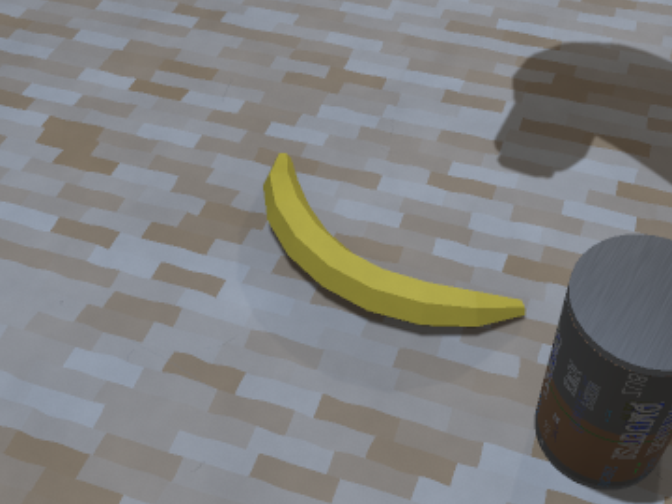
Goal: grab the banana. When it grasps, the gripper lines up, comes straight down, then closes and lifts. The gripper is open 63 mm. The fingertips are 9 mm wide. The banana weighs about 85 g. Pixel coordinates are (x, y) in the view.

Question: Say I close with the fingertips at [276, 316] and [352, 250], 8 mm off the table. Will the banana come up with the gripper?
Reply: Yes
